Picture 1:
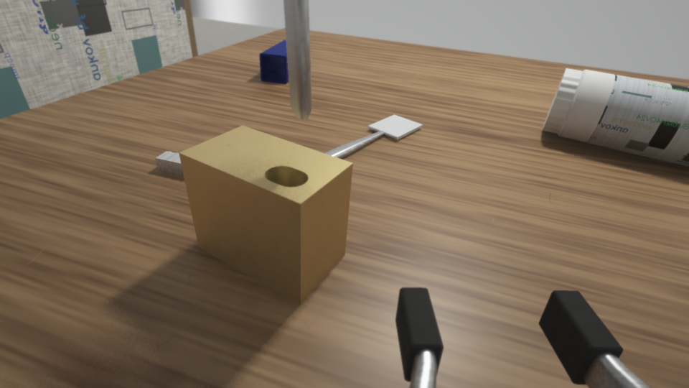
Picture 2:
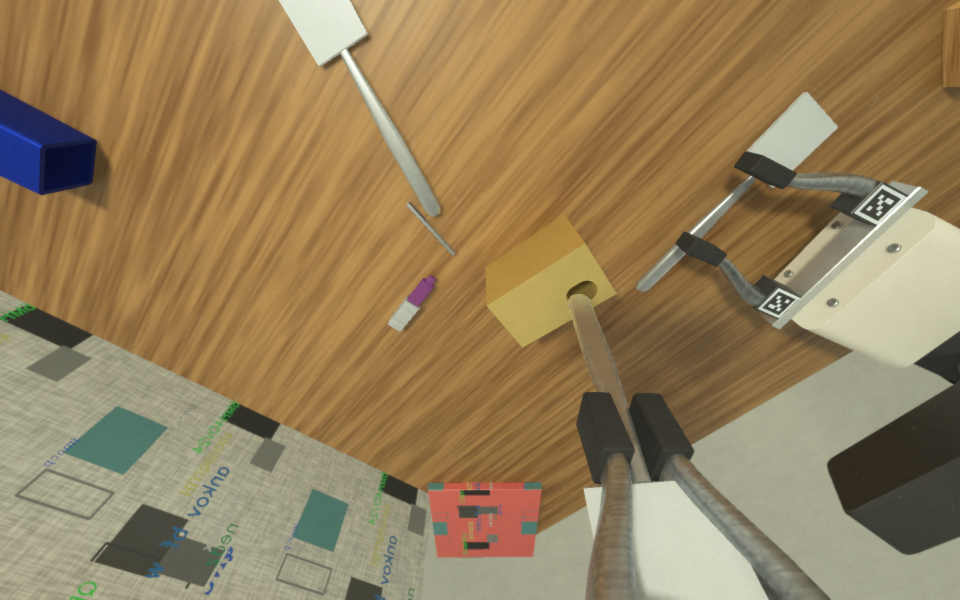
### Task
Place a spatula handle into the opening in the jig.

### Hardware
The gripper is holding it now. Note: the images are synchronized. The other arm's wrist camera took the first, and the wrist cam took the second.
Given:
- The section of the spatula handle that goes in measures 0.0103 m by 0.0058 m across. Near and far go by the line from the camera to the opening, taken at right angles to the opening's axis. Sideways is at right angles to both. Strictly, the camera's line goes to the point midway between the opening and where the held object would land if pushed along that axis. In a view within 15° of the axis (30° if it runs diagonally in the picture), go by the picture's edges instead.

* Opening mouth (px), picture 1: (286, 176)
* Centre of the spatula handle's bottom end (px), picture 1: (301, 117)
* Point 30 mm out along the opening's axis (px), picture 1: (284, 99)
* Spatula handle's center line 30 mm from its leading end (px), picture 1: (297, 30)
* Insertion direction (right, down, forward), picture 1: [-0.07, 0.83, 0.55]
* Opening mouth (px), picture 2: (581, 293)
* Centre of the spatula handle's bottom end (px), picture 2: (576, 297)
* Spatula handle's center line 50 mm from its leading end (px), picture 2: (601, 368)
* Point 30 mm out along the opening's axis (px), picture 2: (597, 324)
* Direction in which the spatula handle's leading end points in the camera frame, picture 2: [0.05, -0.53, 0.85]
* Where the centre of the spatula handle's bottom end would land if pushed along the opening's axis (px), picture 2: (568, 279)
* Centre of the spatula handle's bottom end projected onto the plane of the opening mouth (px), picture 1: (301, 162)
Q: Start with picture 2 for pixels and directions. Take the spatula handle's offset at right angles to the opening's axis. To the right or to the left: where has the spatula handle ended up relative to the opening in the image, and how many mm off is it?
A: To the left, 3.1 mm
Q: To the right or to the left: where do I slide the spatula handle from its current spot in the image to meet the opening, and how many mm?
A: To the right, 3.1 mm
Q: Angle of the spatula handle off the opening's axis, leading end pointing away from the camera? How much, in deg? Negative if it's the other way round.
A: 0
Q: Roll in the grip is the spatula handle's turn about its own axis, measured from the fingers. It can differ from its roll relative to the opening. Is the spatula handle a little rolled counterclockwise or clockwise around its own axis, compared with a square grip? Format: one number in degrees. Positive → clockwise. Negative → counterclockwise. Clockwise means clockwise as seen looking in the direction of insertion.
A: -15
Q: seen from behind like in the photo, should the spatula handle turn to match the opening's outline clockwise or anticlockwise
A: anticlockwise
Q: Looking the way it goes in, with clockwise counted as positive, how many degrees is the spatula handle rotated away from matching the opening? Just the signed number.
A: +23
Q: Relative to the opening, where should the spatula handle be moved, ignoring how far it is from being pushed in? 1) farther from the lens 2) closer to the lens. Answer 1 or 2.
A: 1
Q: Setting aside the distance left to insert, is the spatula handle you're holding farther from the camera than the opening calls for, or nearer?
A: Nearer
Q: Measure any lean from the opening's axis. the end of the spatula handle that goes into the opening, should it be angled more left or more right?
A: left
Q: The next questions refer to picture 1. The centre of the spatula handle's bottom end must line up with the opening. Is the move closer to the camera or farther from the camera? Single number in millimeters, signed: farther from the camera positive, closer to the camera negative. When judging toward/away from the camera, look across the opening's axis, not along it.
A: -10.5
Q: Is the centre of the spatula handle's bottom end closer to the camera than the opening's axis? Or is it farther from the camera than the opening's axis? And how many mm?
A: Farther, 10.5 mm
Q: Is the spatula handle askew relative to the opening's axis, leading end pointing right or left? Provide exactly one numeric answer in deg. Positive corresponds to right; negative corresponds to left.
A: 3
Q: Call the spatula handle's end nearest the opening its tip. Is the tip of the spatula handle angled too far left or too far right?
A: Too far right
